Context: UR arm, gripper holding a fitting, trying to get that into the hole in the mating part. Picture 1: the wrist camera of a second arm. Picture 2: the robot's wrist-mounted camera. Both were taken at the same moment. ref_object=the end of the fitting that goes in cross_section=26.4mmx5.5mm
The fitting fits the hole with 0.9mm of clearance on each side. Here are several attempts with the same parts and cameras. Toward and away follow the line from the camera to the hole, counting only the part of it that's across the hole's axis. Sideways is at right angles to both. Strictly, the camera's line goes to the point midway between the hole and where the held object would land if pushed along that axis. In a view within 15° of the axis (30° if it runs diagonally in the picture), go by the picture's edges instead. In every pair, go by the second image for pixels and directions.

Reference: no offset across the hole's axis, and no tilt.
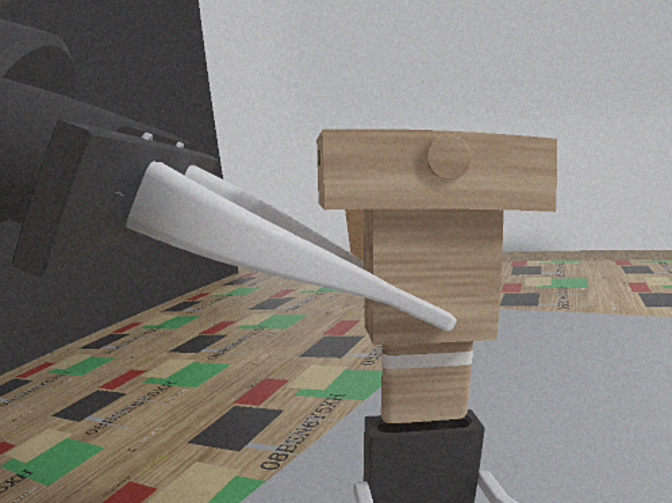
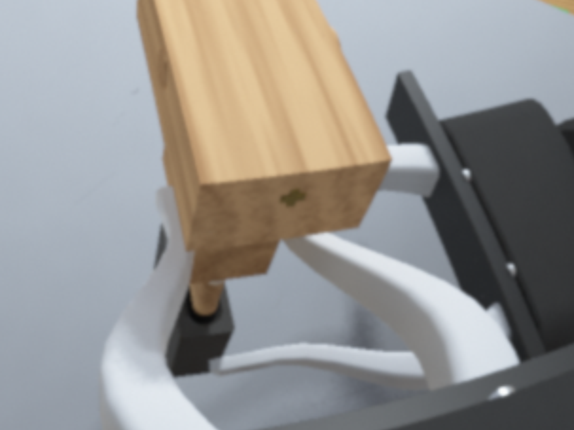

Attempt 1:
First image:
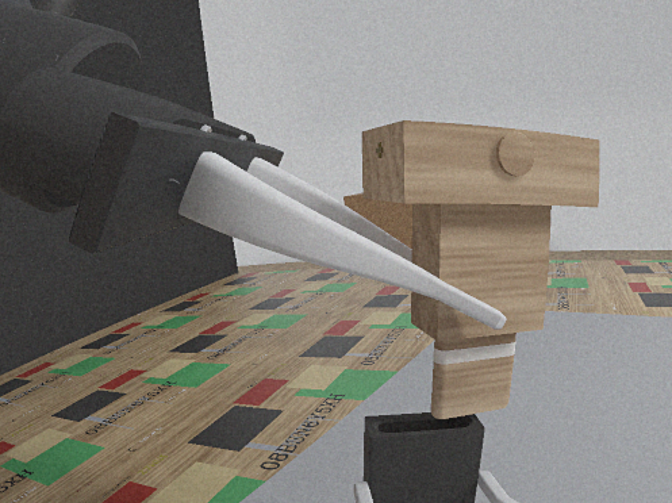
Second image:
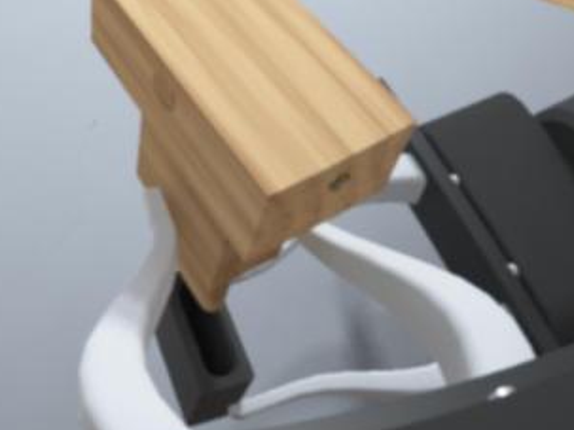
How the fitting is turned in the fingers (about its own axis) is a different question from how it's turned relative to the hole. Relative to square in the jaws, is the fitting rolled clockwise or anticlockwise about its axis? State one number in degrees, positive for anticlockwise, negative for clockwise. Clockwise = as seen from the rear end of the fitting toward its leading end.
+20
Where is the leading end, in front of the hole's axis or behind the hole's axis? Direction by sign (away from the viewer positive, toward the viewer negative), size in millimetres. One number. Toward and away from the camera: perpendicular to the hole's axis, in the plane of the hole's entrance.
+12
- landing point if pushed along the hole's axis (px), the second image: [189, 277]

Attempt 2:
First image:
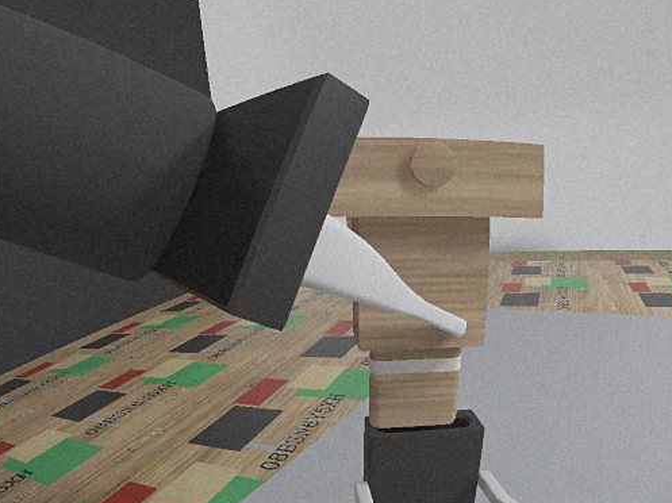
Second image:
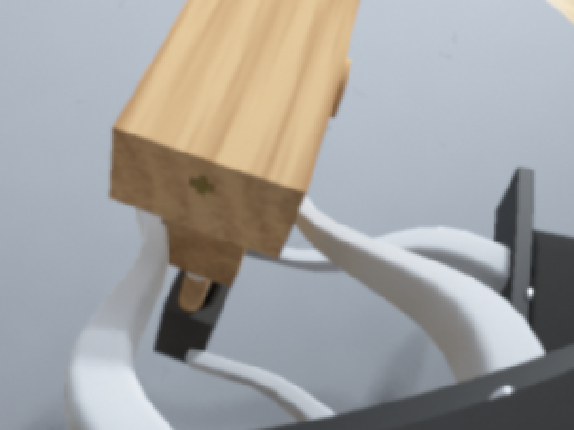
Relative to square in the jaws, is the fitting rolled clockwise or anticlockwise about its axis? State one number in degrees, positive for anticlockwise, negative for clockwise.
-31
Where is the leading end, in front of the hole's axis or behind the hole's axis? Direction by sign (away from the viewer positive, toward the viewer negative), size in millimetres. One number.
-3
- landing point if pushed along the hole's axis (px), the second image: [204, 270]

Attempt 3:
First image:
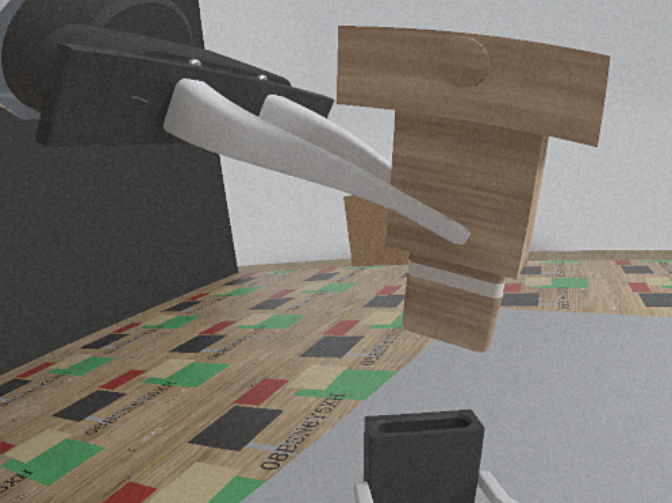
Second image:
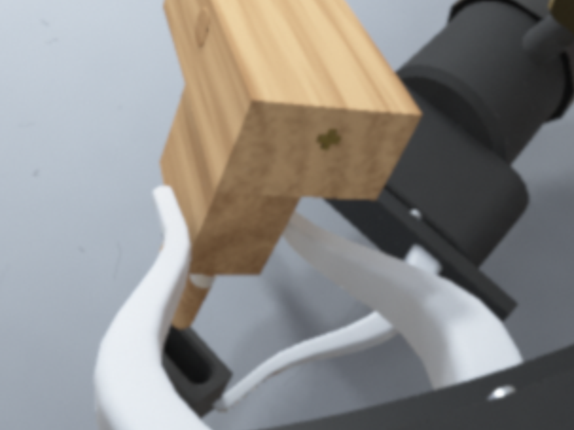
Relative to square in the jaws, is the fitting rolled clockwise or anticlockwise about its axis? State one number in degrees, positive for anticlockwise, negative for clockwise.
-2
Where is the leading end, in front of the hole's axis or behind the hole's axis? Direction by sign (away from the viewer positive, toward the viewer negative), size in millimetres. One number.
+3
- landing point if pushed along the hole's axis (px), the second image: [164, 331]
